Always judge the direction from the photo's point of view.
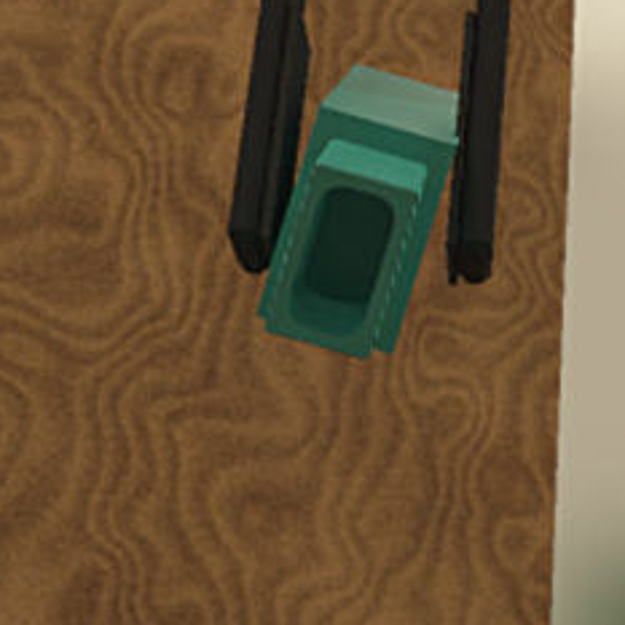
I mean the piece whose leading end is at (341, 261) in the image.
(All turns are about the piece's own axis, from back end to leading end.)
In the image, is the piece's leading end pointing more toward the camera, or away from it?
Toward
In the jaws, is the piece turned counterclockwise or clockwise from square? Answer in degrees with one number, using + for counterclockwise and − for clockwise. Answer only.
-13.7
